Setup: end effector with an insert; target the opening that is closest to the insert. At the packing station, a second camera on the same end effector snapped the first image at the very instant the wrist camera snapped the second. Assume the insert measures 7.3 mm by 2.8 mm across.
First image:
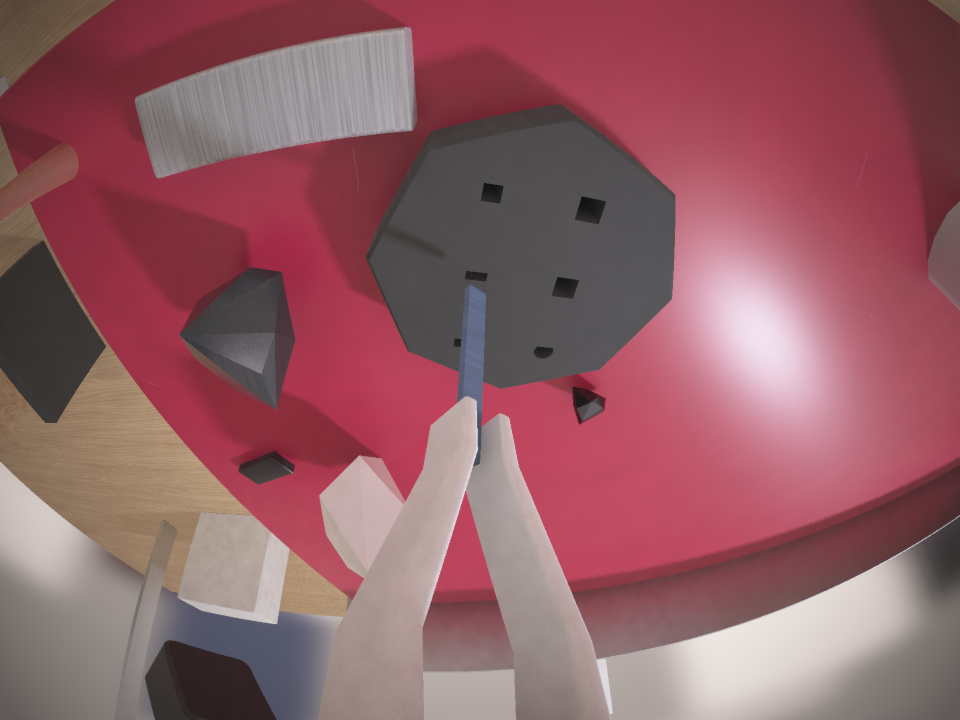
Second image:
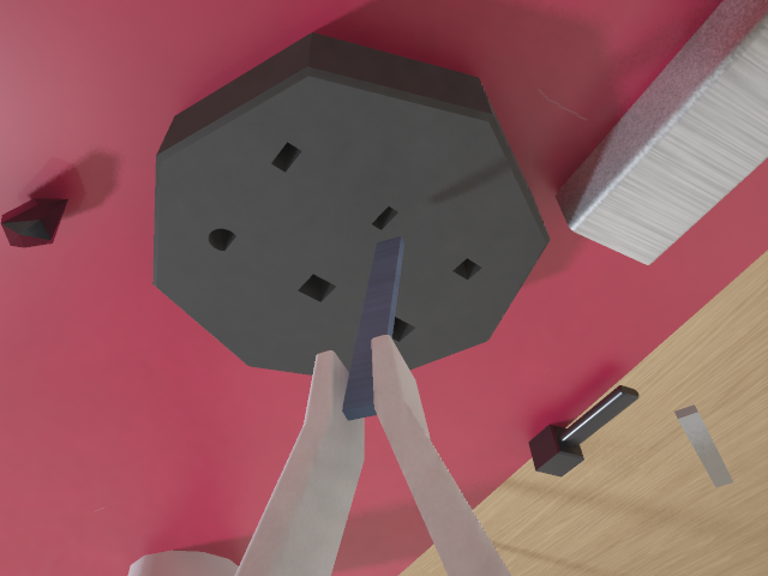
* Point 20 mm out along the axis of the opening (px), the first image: (477, 307)
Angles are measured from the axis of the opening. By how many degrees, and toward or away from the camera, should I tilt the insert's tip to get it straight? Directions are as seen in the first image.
11 degrees, away from the camera.
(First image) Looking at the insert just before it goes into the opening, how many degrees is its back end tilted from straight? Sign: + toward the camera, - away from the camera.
-11°
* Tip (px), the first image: (475, 291)
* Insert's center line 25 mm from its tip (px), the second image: (381, 294)
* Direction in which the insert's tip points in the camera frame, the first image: [0.03, -0.81, 0.58]
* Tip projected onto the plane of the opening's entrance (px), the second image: (388, 218)
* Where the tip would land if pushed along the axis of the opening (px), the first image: (474, 274)
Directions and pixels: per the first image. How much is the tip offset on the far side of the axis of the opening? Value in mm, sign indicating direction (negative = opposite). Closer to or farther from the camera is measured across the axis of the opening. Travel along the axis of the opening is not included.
-1.0
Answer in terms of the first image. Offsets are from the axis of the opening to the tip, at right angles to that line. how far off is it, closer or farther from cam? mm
closer, 1.0 mm
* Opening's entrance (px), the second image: (384, 218)
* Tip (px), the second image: (390, 243)
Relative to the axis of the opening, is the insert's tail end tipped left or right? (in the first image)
Left
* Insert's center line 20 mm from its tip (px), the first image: (473, 334)
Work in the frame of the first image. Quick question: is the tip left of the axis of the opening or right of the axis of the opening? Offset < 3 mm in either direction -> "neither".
neither
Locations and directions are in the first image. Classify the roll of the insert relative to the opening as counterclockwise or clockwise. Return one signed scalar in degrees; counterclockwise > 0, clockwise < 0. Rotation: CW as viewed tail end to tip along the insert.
-31
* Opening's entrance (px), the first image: (476, 276)
